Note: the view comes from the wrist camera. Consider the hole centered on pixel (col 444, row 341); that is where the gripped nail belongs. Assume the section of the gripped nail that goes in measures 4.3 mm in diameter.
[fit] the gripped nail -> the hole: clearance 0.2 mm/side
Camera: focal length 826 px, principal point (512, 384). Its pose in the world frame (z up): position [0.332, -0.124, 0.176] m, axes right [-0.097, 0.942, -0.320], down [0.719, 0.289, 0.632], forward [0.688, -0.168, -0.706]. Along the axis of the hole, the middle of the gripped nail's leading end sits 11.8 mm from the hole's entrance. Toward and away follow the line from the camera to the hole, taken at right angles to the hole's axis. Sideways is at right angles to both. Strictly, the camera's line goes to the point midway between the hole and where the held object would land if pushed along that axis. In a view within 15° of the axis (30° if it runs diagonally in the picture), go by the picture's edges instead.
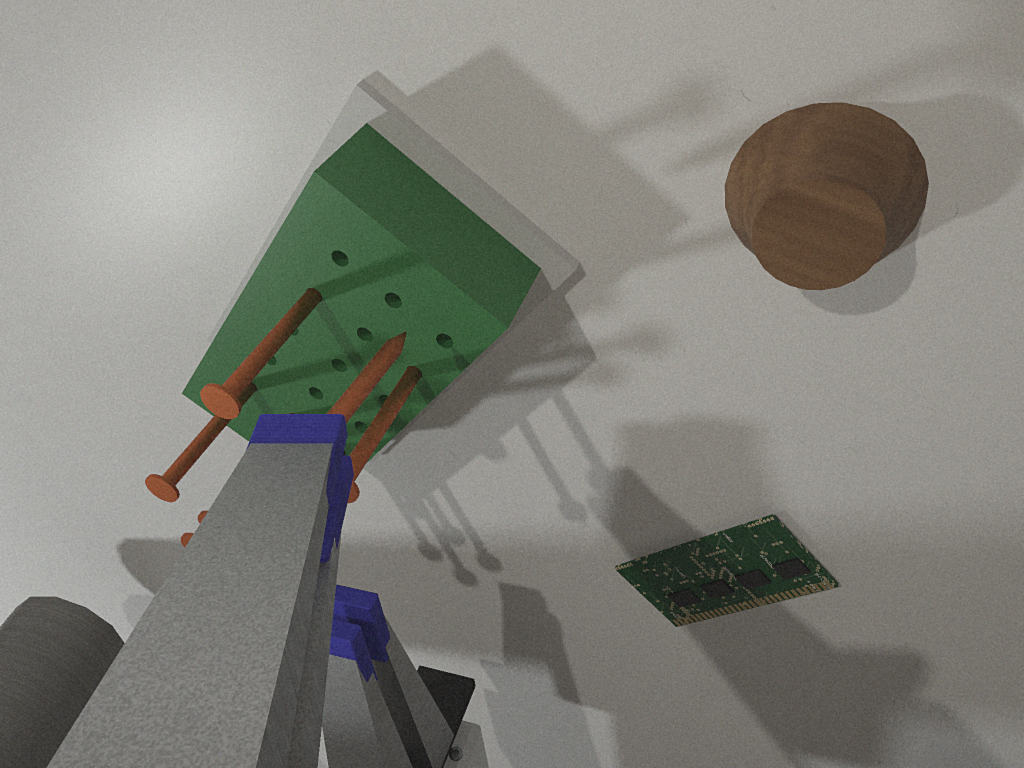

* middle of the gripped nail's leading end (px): (405, 332)
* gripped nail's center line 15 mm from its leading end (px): (376, 368)
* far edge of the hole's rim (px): (441, 346)
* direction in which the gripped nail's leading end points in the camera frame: [0.32, -0.57, 0.75]
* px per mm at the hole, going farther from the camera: 2.9
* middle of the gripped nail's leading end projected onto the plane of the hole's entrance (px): (425, 303)
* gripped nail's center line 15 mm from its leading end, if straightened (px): (377, 373)
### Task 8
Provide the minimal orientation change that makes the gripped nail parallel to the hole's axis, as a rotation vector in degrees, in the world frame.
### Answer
[-1, 4, 0]
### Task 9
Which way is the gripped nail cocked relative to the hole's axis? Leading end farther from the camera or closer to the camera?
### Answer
farther
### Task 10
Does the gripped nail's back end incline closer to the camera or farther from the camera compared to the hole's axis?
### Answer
closer
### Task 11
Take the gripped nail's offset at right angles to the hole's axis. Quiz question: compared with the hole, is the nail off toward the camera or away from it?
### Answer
Toward it
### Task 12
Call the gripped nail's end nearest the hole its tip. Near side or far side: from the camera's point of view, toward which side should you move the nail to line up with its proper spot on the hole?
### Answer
Far side
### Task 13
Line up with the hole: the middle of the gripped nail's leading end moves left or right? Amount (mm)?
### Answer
9 mm right
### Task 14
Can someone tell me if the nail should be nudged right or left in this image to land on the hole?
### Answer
It should be nudged right.
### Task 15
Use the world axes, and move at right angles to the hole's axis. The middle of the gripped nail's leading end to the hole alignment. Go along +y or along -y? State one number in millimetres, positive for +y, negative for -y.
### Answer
5
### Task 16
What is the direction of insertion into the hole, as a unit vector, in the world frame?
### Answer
[0.00, 0.00, -1.00]
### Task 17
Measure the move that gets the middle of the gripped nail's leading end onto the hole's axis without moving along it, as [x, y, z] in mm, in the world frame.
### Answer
[9.9, 5.4, 0.0]
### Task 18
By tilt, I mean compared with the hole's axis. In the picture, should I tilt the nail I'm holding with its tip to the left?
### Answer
Yes
